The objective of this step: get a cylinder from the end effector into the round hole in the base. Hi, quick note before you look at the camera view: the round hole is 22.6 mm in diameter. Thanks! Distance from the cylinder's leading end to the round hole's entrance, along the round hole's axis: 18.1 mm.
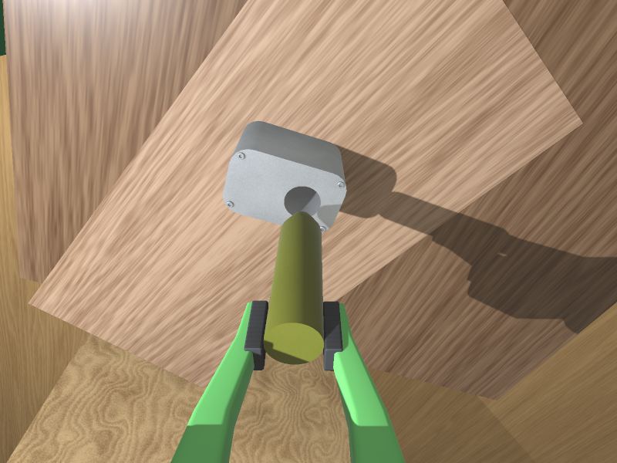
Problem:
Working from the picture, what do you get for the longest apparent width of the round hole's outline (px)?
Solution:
37 px

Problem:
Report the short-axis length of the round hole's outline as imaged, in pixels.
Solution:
32 px

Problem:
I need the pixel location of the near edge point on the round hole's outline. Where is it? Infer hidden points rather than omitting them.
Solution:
(303, 186)

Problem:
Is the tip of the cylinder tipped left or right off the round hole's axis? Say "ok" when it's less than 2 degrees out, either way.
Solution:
ok

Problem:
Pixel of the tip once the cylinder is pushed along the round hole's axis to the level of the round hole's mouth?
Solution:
(302, 204)

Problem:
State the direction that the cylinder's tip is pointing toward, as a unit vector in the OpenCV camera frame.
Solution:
[0.02, -0.52, 0.85]

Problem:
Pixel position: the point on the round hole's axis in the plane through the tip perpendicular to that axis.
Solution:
(301, 218)

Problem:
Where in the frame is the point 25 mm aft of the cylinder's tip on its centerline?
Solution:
(300, 245)

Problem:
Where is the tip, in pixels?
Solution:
(301, 220)

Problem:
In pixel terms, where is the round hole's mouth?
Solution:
(302, 202)

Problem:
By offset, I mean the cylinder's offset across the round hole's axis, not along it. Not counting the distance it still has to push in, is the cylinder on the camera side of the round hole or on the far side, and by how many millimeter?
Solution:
On the far side, 1 mm.

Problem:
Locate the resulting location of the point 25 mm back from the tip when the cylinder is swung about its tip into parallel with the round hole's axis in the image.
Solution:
(300, 247)

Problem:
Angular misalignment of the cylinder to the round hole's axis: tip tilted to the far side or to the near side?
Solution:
far side

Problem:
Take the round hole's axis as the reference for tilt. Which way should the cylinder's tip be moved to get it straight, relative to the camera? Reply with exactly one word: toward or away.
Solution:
toward

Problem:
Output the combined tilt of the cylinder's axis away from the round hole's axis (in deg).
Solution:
3 degrees
